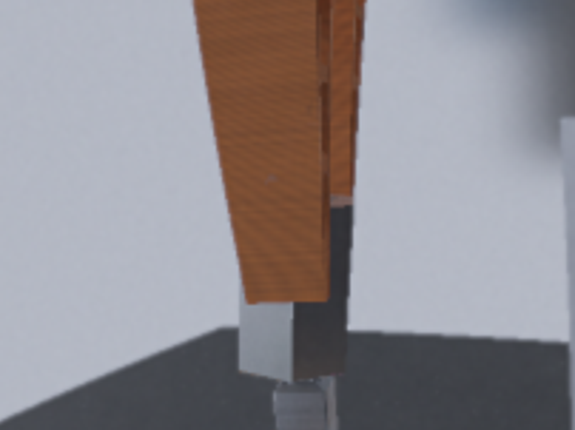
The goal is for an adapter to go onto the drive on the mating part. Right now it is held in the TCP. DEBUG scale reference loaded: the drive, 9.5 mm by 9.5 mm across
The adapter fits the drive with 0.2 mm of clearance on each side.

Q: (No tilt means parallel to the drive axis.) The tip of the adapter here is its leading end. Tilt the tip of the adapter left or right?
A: Right
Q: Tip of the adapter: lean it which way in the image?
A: Right
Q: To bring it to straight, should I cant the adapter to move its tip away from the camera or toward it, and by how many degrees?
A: Tip toward the camera, 3°
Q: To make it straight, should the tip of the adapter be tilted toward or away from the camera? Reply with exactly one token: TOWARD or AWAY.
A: TOWARD
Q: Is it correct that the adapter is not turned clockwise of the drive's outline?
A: No
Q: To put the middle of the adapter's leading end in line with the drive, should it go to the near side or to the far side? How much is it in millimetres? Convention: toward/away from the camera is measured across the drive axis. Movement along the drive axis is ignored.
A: near side, 0.4 mm
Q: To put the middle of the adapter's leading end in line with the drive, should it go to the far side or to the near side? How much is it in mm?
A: near side, 0.4 mm
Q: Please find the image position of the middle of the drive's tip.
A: (303, 374)
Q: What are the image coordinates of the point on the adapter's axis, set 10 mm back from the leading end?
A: (294, 308)
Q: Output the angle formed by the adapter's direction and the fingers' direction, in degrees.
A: 6 degrees
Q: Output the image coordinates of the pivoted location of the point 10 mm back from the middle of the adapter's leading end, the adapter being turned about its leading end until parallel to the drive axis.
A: (289, 307)
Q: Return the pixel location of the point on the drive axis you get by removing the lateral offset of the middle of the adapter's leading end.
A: (302, 362)
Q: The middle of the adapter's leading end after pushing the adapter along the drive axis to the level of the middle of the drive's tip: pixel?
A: (294, 375)
